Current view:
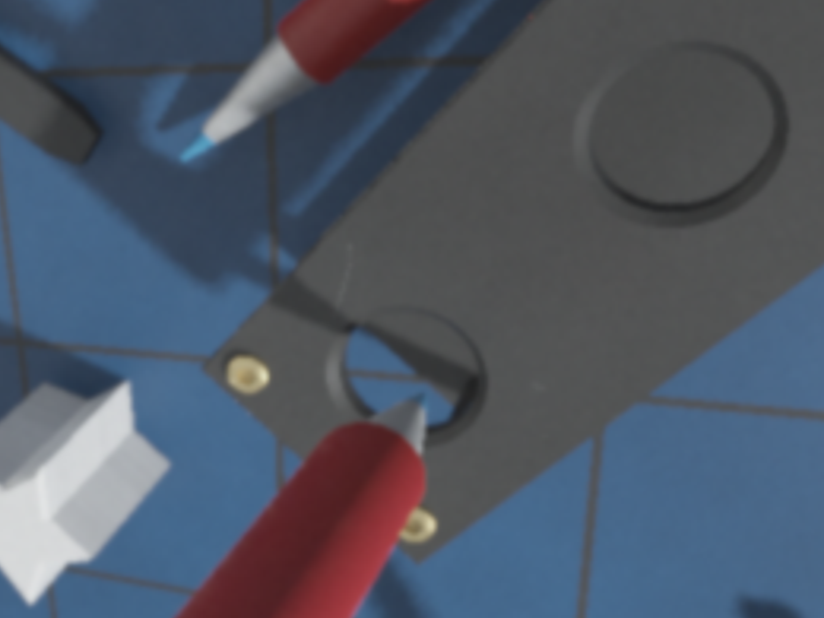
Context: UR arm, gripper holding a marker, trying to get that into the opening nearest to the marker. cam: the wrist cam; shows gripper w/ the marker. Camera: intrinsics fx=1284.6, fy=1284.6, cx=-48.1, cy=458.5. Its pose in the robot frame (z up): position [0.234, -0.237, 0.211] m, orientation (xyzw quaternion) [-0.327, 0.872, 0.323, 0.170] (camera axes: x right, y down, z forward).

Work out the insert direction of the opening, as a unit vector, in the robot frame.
[0.00, 0.00, -1.00]

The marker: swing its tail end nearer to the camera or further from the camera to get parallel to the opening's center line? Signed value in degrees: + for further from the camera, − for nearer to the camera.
+6

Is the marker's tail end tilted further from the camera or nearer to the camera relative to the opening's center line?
Nearer

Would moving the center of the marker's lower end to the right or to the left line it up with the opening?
Left

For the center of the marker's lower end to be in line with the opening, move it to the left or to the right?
Left

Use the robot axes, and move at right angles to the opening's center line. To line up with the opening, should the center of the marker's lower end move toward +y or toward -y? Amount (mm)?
+y, 3.3 mm

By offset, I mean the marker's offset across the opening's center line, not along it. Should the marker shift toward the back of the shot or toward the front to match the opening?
Toward the back

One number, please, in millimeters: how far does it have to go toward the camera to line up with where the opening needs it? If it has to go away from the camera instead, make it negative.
-2.5 mm

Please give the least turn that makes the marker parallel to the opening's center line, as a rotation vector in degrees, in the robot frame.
[-5, -4, 0]
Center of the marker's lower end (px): (421, 396)
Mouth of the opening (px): (404, 379)
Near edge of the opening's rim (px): (436, 324)
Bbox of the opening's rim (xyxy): [336, 316, 476, 440]
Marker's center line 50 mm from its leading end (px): (307, 558)
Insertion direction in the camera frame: [0.51, -0.45, 0.73]
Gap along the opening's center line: 6.9 mm
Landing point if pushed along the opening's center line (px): (434, 375)
